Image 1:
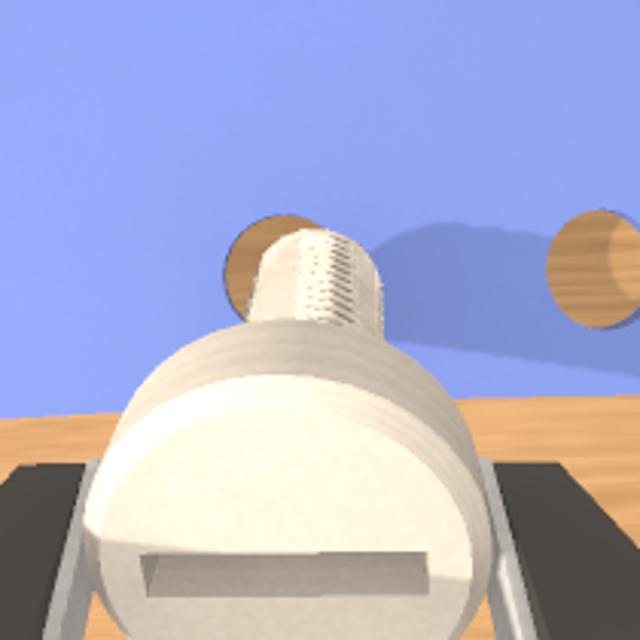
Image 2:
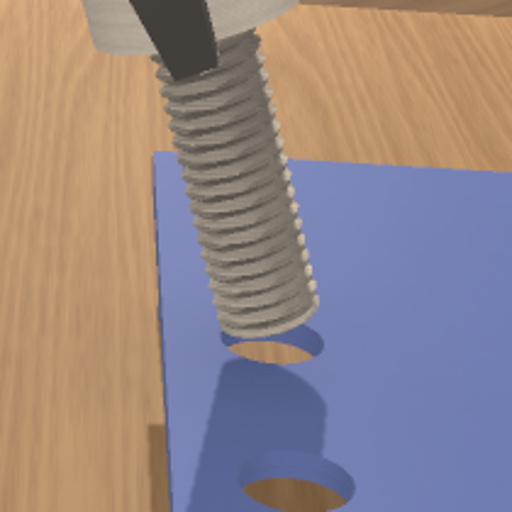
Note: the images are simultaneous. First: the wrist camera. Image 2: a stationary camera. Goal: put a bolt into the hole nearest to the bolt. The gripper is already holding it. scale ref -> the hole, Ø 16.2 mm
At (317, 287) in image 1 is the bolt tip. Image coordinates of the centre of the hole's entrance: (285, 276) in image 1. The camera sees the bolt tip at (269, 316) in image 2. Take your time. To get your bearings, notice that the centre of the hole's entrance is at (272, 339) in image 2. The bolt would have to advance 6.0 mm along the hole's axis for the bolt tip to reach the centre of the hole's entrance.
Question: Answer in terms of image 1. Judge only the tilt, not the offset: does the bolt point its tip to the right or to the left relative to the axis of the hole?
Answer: right
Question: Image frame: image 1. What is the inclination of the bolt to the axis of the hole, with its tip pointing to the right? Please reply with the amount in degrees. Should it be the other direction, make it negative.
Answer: 2
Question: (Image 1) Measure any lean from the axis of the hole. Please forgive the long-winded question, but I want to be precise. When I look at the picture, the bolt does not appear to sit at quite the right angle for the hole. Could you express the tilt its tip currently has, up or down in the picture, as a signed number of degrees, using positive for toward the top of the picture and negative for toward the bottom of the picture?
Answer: +18°
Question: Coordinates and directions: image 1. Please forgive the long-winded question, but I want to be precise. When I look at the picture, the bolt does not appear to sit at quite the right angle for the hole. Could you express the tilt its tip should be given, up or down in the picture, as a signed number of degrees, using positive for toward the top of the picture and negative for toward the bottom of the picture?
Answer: -18°
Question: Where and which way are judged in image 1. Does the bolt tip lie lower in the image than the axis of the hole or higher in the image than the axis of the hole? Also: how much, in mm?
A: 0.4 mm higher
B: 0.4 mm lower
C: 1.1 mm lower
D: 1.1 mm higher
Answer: C
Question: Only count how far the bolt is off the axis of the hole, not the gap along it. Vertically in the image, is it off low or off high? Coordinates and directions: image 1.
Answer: Low
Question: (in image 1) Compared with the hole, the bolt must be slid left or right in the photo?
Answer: Left
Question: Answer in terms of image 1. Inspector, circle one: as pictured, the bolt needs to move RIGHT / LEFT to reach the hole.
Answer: Left
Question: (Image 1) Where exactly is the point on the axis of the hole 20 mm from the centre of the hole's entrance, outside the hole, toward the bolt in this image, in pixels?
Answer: (277, 281)
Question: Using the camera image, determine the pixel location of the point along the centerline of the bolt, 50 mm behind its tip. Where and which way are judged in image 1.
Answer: (291, 511)
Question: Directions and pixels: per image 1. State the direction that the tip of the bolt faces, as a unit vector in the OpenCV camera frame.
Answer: [0.08, -0.56, 0.82]
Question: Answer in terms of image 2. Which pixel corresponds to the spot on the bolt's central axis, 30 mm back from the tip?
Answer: (225, 130)
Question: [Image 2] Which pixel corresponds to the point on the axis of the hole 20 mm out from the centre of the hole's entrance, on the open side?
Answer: (286, 220)
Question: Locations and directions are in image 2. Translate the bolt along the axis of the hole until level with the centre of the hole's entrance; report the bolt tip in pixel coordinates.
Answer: (265, 351)
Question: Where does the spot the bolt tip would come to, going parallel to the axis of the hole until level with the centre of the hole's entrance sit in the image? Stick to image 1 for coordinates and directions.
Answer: (318, 285)
